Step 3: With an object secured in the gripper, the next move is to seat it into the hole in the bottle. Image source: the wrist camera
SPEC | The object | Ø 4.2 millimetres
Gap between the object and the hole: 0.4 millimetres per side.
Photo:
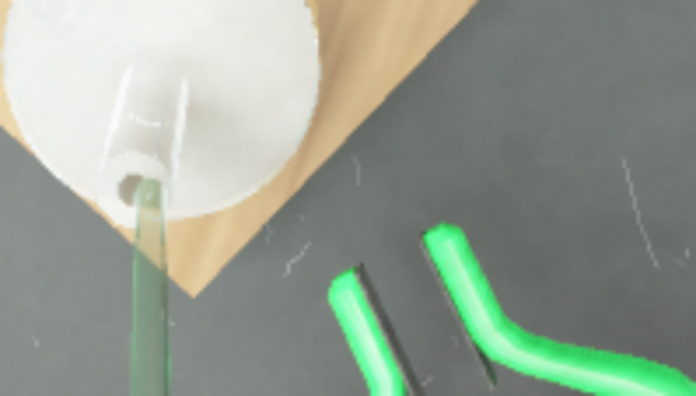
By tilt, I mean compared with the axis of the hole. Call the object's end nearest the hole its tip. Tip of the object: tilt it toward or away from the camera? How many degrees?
Toward, 5°
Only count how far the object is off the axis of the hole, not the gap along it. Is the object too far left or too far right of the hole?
right
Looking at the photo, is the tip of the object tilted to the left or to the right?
To the left.
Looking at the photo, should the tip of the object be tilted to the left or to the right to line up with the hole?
To the right.
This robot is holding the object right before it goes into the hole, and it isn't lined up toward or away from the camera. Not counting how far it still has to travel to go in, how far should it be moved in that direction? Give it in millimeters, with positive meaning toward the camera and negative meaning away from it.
-1 mm
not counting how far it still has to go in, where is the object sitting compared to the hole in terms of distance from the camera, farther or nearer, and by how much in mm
nearer, 1 mm
